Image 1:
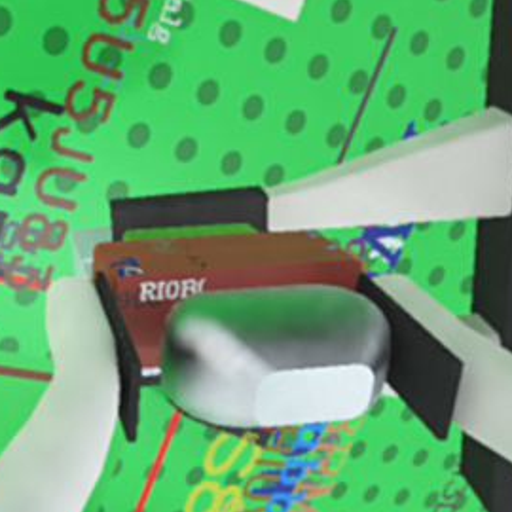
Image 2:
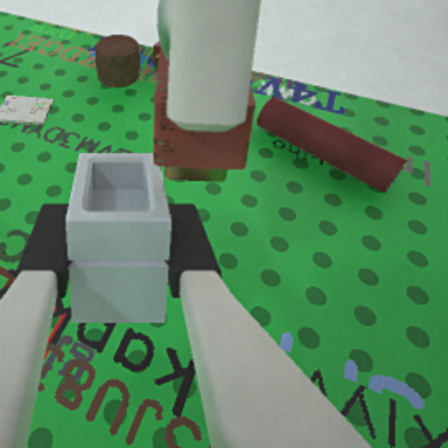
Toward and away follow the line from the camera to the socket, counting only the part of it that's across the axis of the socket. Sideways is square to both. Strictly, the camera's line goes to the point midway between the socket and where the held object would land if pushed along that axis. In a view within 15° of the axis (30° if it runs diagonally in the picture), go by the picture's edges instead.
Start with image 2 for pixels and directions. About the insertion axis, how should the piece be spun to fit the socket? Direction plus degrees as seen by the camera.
CCW 7°
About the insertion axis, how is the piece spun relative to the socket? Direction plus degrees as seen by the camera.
CW 7°
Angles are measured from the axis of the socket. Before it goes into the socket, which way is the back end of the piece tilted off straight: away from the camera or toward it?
The back end is tilted 8° toward the camera.
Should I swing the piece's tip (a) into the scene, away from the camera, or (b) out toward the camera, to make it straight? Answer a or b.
b
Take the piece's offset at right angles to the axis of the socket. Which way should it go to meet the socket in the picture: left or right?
Left
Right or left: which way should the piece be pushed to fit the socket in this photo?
It should be pushed to the left.
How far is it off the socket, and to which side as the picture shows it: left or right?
16.9 mm to the right
